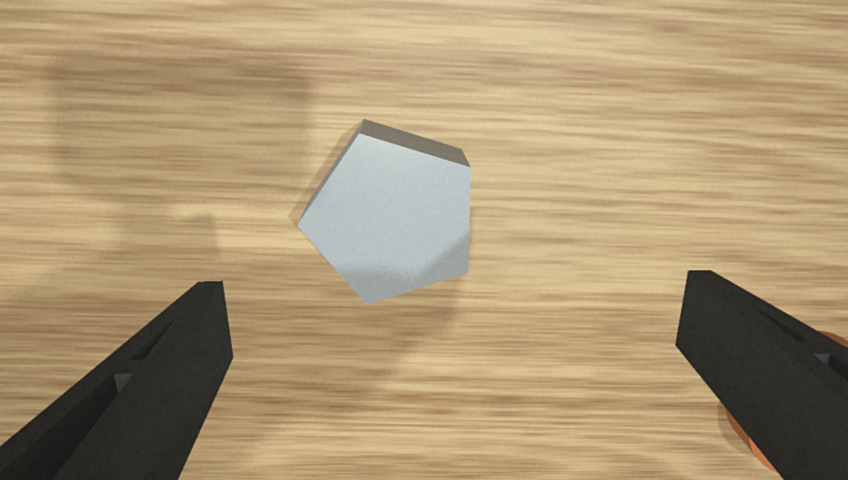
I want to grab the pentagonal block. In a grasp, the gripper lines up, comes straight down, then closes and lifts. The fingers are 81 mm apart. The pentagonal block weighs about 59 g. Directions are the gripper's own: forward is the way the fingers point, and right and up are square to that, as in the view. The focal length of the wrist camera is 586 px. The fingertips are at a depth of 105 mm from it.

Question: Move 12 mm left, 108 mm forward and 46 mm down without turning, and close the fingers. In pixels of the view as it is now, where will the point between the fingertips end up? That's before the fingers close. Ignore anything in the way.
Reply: [396, 287]

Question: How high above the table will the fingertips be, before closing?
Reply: 10 mm

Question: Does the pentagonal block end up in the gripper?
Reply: No.

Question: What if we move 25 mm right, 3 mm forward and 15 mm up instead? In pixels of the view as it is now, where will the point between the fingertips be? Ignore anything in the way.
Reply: [599, 226]

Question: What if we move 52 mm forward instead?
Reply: [438, 219]

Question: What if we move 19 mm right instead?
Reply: [563, 310]
